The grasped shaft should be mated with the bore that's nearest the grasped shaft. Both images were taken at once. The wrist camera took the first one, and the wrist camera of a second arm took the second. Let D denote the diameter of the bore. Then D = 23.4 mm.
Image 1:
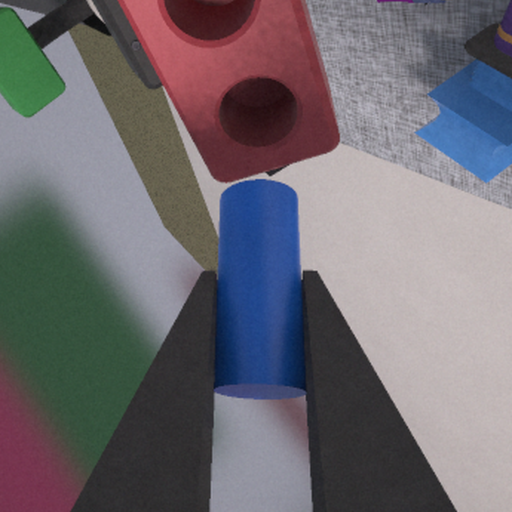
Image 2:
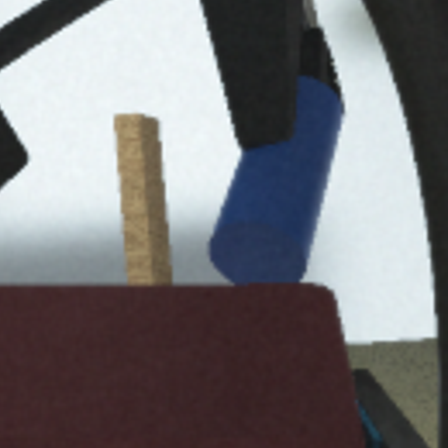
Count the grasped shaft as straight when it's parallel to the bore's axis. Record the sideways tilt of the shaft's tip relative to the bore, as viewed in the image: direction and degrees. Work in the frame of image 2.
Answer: Left, 18°
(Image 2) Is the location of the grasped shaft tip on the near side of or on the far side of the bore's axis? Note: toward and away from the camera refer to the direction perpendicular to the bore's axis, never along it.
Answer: near side
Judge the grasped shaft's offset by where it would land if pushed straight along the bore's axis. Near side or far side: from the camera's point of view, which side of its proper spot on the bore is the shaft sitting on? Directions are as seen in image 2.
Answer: Near side
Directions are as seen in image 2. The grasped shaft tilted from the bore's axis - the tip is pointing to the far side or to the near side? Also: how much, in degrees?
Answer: far side, 4°
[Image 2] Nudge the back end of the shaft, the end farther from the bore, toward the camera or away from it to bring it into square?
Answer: Away from it
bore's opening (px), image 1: (258, 116)
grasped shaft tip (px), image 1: (258, 200)
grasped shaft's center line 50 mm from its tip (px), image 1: (259, 383)
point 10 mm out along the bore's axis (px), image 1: (258, 135)
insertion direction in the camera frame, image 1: [0.08, -0.73, 0.68]
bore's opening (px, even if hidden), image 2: (211, 359)
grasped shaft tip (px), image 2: (257, 258)
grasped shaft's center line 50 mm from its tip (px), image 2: (300, 115)
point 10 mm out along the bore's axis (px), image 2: (209, 322)
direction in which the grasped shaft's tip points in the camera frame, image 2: [-0.31, 0.70, -0.64]
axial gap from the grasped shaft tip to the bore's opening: 25.0 mm
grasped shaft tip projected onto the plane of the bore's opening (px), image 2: (267, 346)
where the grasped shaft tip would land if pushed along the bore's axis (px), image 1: (258, 148)
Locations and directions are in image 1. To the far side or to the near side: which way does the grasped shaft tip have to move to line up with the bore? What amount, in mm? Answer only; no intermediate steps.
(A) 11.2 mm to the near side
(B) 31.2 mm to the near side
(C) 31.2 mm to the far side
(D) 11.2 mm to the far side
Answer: A
